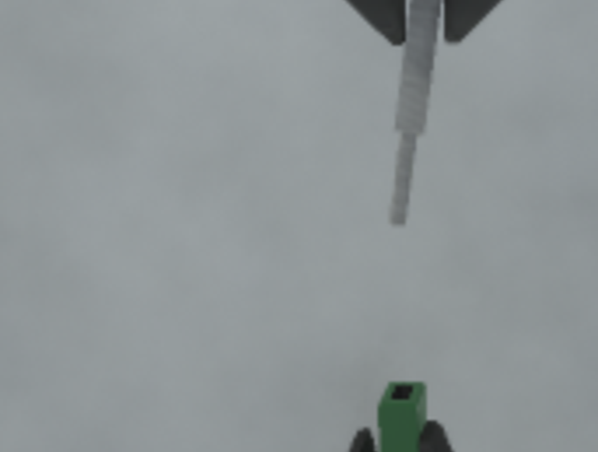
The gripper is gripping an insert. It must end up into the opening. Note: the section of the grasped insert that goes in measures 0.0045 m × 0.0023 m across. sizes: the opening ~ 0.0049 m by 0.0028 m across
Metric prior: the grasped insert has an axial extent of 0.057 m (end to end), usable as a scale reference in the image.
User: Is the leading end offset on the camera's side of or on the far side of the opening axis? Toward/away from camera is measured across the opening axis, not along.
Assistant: far side

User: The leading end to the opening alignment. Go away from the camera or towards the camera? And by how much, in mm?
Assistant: 2.0 mm towards

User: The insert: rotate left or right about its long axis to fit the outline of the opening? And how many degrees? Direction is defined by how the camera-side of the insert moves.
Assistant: Can't tell exactly from this view: somewhere between 36° left and 14° right. I'd look again from closer, or from another side.

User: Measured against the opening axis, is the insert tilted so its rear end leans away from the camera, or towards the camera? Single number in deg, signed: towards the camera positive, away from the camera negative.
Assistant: 2

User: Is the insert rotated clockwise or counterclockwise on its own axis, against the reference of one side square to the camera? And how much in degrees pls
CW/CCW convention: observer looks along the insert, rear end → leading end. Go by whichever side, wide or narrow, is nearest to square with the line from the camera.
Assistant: Hard to tell from this view: somewhere between 41° clockwise and 9° counterclockwise. A closer look or another angle would help.

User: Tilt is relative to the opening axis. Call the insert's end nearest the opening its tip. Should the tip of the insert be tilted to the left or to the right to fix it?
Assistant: The tip should be tilted to the right.

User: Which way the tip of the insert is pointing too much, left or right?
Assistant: It points too much to the left.
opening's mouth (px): (402, 392)
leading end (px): (397, 221)
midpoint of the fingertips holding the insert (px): (425, 16)
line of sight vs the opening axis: 65°
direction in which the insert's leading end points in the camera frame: [-0.13, 0.96, 0.24]
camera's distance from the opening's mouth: 15.9 cm
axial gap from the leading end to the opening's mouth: 24.2 mm
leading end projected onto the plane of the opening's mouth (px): (404, 385)
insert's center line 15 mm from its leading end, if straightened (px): (393, 113)
